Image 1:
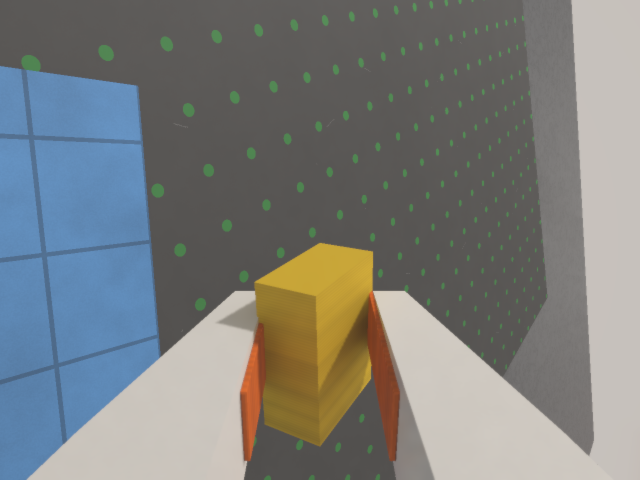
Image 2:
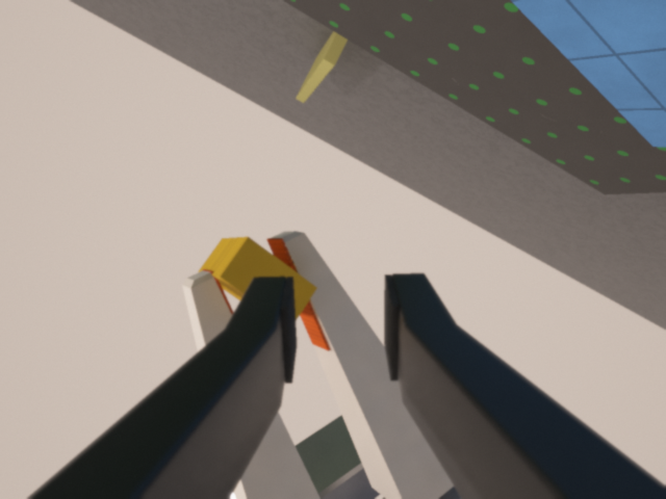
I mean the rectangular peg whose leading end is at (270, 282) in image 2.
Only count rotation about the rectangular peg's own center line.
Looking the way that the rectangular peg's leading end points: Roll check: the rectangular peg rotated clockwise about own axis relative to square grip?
Yes

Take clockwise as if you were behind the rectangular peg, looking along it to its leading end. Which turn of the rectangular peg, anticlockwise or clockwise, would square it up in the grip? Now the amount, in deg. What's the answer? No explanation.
29° anticlockwise

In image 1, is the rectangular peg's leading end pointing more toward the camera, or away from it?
Away
